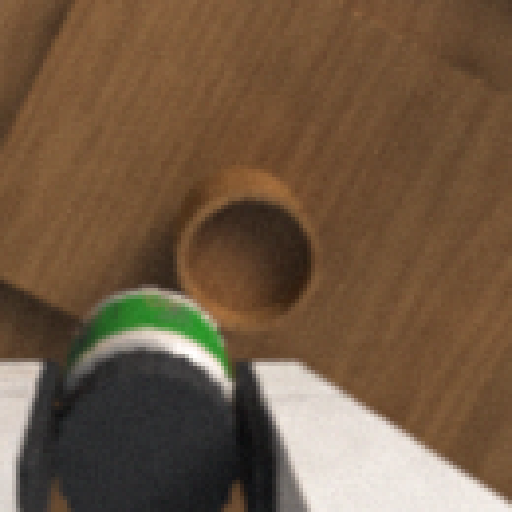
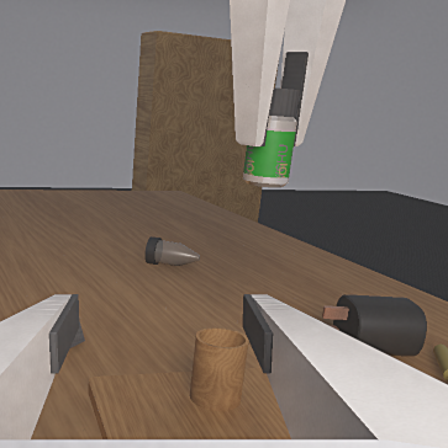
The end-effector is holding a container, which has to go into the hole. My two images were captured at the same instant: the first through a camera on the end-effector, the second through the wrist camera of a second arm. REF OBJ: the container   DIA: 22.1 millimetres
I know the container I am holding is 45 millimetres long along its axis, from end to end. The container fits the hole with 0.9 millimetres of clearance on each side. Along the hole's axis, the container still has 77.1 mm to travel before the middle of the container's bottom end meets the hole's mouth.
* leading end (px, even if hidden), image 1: (147, 364)
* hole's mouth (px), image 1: (249, 262)
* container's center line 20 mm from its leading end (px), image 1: (147, 403)
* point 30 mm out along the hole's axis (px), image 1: (261, 294)
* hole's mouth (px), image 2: (222, 337)
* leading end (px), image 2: (264, 184)
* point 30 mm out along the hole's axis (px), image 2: (228, 281)
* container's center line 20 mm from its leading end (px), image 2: (270, 142)
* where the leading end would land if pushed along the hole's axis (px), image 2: (245, 329)
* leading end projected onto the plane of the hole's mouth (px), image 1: (147, 263)
